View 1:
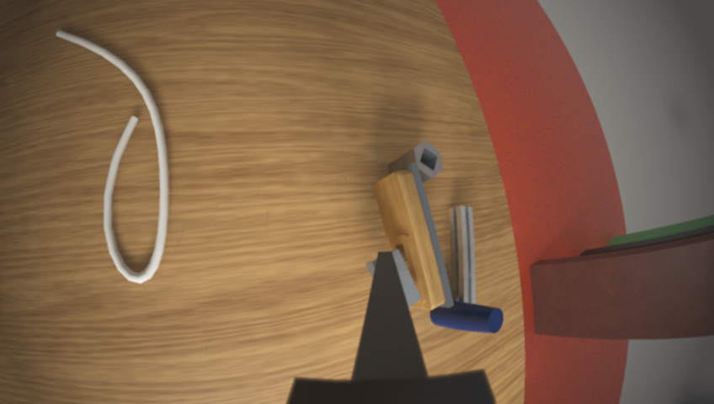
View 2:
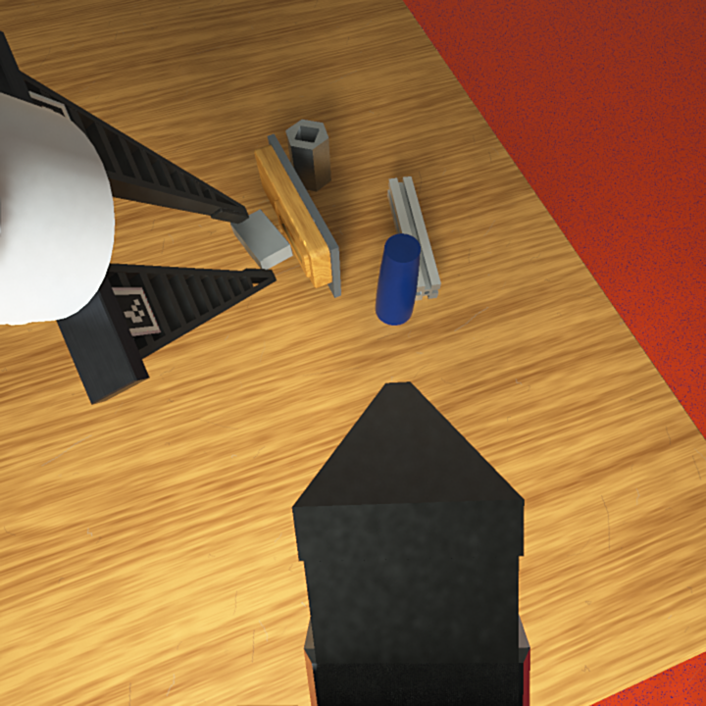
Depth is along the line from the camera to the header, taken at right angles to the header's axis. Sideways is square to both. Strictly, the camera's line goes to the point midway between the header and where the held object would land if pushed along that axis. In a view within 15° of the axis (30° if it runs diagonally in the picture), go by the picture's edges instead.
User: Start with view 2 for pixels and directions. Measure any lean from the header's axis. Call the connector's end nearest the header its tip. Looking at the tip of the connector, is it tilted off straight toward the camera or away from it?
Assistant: Away
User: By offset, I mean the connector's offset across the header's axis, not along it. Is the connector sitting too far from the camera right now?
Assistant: No
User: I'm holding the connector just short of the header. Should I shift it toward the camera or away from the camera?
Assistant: I should shift it away from the camera.
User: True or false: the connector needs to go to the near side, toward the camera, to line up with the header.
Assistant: False
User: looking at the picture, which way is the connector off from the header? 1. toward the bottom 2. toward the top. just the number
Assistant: 2
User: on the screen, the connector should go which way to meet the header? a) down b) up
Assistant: a
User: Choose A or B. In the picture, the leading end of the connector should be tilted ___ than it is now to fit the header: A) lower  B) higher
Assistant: A
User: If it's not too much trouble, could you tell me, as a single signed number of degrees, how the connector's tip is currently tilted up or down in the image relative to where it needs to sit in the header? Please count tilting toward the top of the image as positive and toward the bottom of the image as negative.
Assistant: +7.1°
